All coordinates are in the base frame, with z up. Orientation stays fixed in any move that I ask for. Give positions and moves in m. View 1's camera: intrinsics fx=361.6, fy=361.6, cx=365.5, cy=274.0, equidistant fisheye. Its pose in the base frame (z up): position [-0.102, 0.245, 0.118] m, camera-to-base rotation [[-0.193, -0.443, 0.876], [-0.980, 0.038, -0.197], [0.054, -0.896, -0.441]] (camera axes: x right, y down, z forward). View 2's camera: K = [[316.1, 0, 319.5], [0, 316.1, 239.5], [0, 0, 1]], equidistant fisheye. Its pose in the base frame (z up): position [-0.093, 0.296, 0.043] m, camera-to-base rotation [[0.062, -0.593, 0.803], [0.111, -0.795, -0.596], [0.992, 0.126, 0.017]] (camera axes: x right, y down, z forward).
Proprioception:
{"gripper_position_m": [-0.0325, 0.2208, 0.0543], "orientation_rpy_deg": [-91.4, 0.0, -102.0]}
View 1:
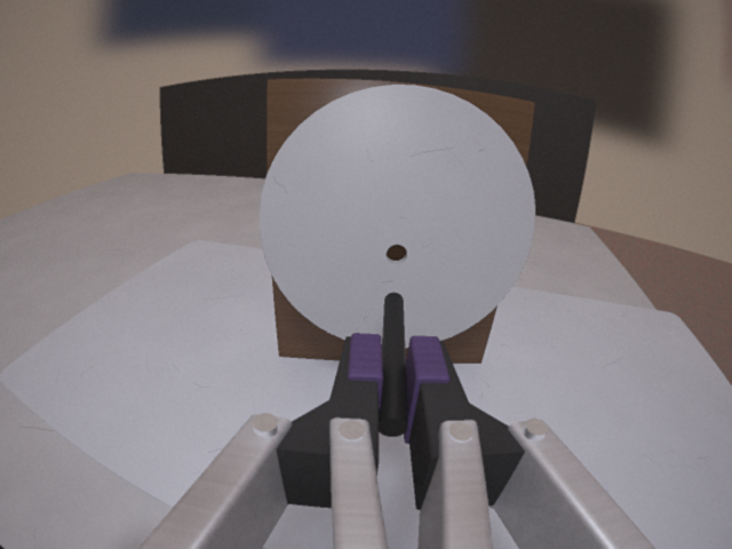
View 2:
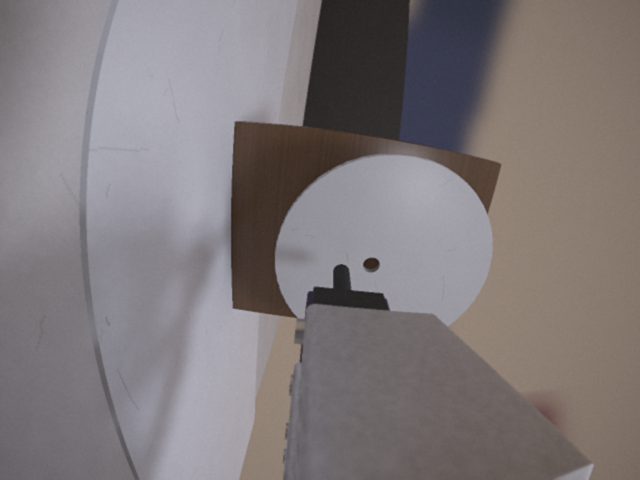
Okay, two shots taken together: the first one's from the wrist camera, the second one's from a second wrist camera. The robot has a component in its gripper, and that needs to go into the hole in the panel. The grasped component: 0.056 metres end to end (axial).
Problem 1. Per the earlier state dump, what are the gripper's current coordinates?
[-0.0325, 0.2208, 0.0543]

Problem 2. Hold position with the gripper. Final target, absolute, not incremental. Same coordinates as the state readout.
[-0.0325, 0.2208, 0.0543]

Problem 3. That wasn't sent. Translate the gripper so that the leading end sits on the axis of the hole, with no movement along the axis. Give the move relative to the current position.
[-0.0001, -0.0005, 0.0135]
